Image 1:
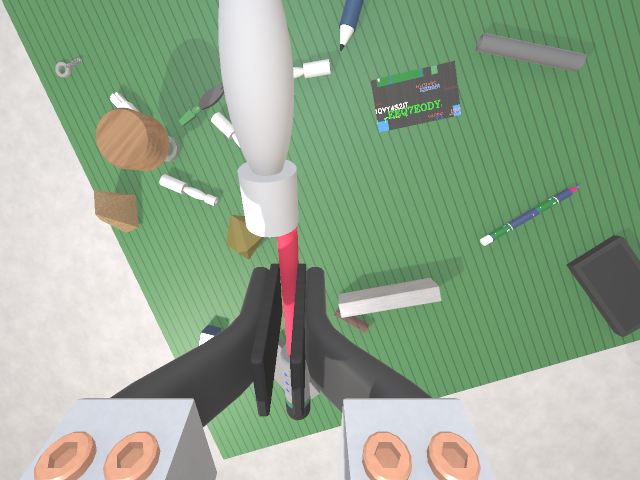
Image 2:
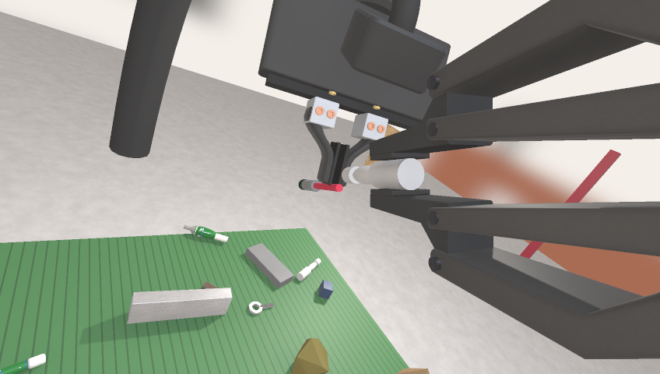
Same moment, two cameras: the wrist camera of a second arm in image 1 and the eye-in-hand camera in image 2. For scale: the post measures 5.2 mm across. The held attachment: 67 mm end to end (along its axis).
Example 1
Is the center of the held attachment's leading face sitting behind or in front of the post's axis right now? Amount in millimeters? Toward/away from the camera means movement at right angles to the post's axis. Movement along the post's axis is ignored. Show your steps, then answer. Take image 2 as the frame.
Image 2: leading end at [349, 175], post at [339, 188]
Image 1: leading end at [272, 222], post at [286, 228]
Let g be the gap along the axis, d the offset away from image 2's camera, and s the offset downward in image 2
s ≈ -8.7 mm
In image 2 it looks 5.5 mm out along the axis: 0.37 g + 0.93 d + 0.06 s = 5.5
In image 1 it looks 1.4 mm out along the axis: 0.82 g - 0.03 d + 0.58 s = 1.4
Solving: g = 8.0 mm, d = 3.3 mm
Answer: behind, 3.3 mm

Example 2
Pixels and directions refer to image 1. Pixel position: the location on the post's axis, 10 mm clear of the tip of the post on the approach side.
[284, 192]

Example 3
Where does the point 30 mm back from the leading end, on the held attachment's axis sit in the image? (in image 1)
[255, 50]

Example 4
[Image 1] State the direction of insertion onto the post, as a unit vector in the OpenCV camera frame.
[0.00, 0.80, 0.60]

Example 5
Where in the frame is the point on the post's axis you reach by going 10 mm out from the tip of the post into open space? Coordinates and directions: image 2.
[345, 188]

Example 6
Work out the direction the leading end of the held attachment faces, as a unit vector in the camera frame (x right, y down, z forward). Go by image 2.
[-0.36, -0.02, 0.93]

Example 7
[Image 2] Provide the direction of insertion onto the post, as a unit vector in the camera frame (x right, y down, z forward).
[-0.36, -0.02, 0.93]

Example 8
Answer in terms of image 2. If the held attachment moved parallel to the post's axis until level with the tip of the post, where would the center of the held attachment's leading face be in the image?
[344, 175]

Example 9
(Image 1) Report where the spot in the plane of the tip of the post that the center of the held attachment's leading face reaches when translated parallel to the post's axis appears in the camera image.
[275, 252]

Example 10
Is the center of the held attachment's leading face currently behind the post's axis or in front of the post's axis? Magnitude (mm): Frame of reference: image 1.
in front, 8.8 mm

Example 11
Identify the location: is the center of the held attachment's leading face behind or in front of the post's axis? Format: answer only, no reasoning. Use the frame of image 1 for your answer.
in front
